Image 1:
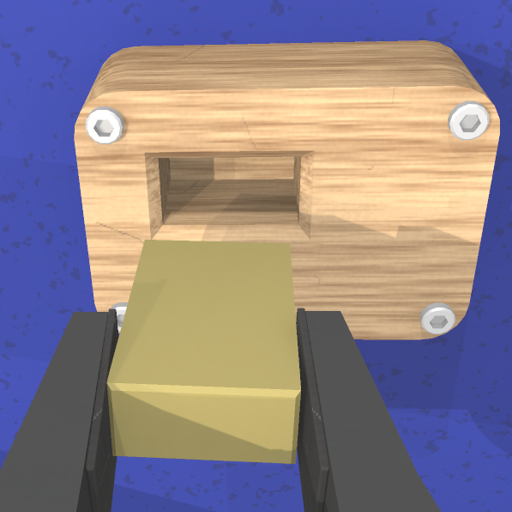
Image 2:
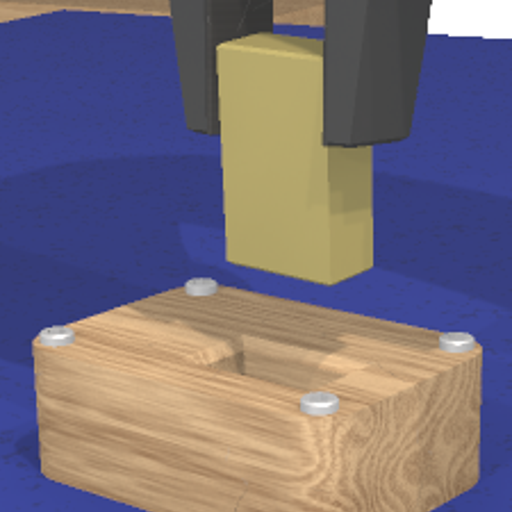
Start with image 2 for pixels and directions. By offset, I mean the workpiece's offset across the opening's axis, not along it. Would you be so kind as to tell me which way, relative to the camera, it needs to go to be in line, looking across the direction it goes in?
Toward the camera
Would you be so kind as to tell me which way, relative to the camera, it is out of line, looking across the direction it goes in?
Away from the camera
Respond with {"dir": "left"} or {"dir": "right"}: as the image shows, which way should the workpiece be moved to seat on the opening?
{"dir": "left"}
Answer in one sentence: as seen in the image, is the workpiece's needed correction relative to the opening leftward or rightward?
Its needed correction is leftward.
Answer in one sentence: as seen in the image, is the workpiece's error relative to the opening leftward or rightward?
Its error is rightward.
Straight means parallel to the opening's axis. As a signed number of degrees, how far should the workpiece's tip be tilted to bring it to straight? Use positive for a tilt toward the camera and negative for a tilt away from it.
+3°
